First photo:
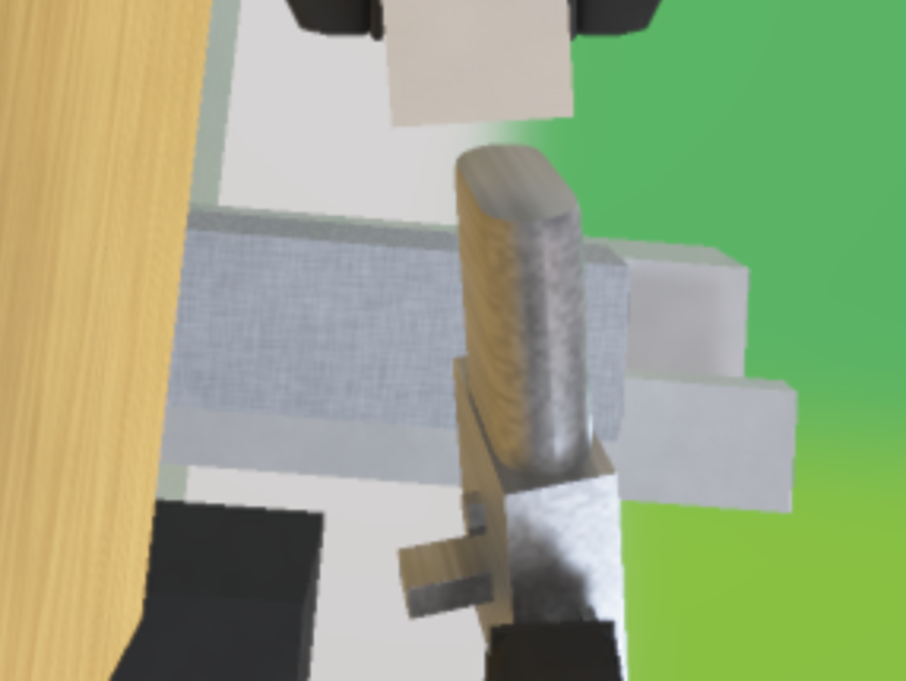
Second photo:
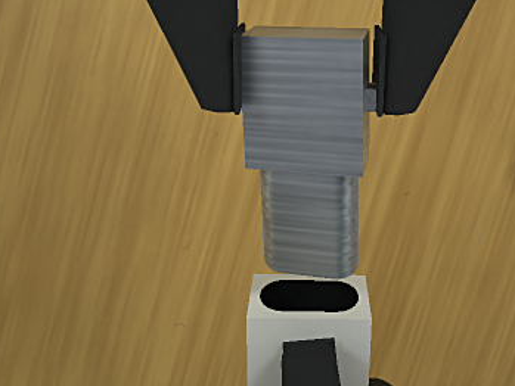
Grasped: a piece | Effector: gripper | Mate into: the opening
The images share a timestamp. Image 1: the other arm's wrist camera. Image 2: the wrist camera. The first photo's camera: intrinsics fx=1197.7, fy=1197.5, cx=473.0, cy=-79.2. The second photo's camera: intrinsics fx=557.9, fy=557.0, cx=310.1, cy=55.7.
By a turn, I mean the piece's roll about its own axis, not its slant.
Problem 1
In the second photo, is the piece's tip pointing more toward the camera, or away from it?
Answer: away
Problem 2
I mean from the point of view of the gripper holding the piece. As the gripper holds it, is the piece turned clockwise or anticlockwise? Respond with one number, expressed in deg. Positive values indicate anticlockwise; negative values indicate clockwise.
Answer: -12
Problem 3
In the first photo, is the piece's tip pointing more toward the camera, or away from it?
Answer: toward
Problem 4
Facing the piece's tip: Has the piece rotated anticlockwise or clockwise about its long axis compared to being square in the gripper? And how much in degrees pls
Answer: anticlockwise, 12°
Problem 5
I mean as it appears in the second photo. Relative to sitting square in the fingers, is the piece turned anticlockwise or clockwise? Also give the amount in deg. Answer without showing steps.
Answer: clockwise, 12°
